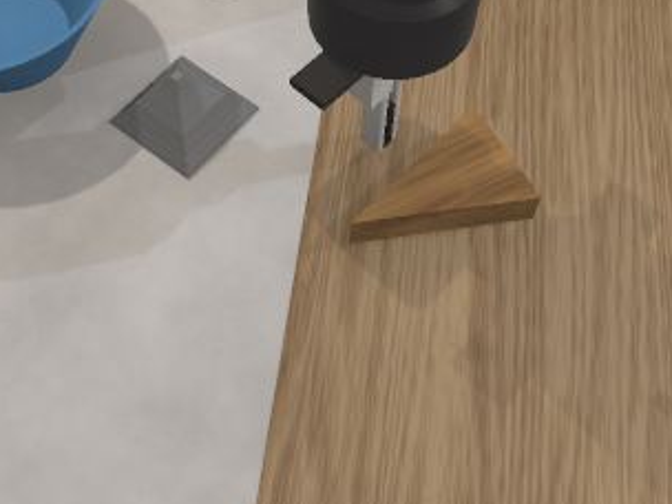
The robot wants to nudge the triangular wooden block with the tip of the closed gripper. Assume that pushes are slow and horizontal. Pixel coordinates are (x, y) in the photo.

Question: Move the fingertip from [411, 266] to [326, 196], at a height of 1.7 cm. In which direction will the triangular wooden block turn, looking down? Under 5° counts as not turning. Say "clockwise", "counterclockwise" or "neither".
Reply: clockwise
